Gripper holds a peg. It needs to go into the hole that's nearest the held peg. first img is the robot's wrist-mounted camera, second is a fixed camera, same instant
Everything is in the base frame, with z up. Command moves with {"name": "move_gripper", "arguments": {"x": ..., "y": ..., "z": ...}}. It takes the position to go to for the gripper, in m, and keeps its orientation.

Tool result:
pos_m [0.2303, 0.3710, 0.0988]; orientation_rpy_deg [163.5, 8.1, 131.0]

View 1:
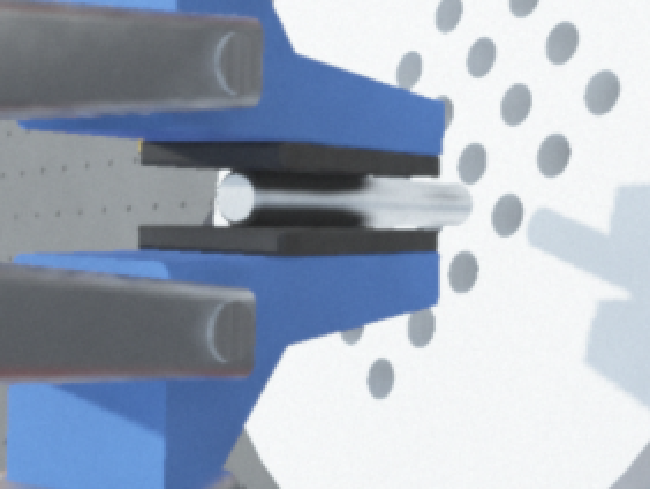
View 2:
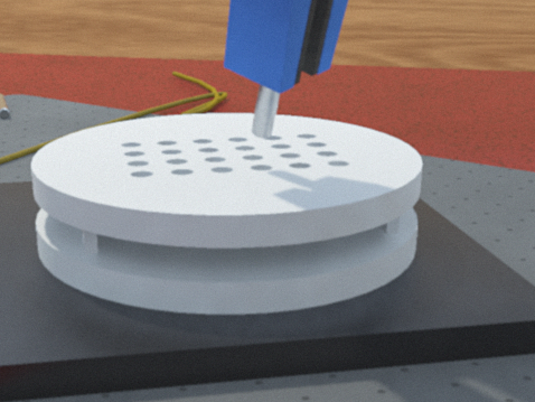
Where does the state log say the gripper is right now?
[0.2303, 0.3710, 0.0988]
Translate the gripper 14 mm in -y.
{"name": "move_gripper", "arguments": {"x": 0.2303, "y": 0.3570, "z": 0.0988}}
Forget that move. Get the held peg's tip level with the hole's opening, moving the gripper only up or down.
{"name": "move_gripper", "arguments": {"x": 0.2303, "y": 0.3710, "z": 0.0904}}
